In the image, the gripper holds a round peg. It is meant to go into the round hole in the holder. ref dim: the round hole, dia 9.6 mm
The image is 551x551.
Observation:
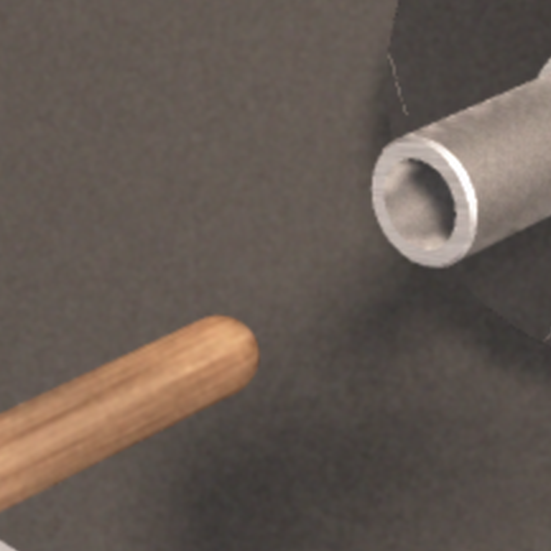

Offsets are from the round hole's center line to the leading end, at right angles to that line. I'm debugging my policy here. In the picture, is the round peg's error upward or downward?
Downward
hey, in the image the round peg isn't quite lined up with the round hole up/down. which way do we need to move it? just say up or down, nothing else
up
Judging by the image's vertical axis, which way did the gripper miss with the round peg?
Down
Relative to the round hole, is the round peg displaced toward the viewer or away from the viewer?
Away from the viewer
